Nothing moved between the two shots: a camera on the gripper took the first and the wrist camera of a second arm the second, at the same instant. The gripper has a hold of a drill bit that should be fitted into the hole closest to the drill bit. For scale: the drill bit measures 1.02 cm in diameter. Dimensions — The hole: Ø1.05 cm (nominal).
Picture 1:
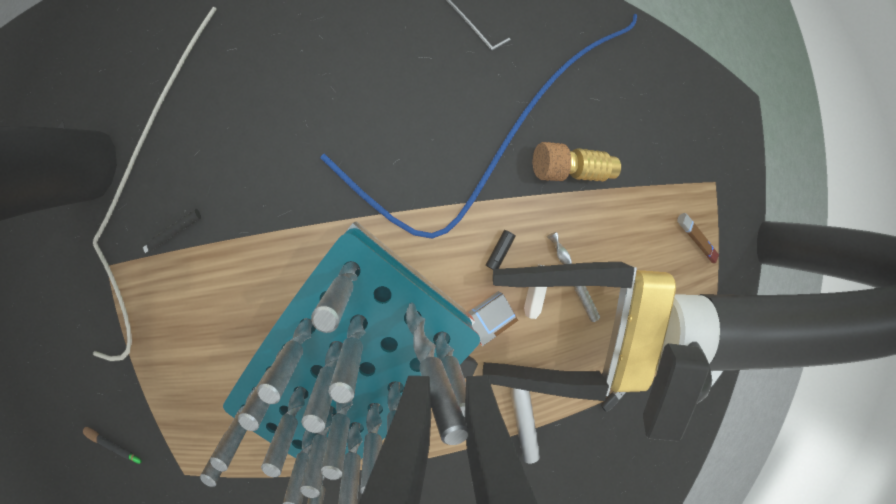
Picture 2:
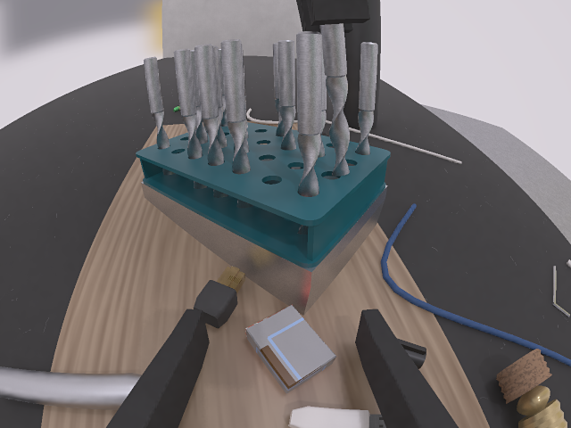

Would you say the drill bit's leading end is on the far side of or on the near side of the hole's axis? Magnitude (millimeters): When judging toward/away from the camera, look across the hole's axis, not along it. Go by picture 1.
Near side, 5.3 mm

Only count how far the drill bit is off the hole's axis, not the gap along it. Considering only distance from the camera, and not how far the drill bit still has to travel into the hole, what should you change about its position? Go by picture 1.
Move it farther from the camera

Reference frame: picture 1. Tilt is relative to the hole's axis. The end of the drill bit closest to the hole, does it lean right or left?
It leans left.

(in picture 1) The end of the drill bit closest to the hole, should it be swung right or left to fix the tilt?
It should be swung right.

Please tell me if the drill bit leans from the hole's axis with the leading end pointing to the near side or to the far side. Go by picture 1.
Near side

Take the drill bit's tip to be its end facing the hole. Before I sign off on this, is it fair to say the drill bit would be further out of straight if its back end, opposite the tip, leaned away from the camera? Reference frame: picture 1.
Yes

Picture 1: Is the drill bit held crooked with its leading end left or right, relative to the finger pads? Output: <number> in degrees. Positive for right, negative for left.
-14

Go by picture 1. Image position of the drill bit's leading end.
(412, 310)

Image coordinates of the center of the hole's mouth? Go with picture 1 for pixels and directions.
(412, 318)

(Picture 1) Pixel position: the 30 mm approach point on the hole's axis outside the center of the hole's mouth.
(415, 341)

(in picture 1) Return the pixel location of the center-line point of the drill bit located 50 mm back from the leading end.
(429, 361)

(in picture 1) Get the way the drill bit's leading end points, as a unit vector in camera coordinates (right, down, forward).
[-0.24, -0.30, 0.92]

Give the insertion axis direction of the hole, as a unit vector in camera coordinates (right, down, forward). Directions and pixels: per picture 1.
[-0.14, -0.19, 0.97]

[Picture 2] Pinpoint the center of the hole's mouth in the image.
(331, 175)

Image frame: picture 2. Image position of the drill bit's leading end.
(340, 173)

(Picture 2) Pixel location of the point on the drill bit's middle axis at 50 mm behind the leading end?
(336, 81)

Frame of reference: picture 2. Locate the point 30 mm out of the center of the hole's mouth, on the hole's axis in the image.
(333, 120)

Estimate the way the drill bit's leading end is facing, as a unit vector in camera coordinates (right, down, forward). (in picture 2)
[0.14, 0.77, 0.62]

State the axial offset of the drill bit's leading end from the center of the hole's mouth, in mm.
0.8 mm

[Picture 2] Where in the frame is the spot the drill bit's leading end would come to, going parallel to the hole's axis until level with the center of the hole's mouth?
(340, 174)

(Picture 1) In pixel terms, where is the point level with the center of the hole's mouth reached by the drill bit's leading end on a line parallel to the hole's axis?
(412, 309)
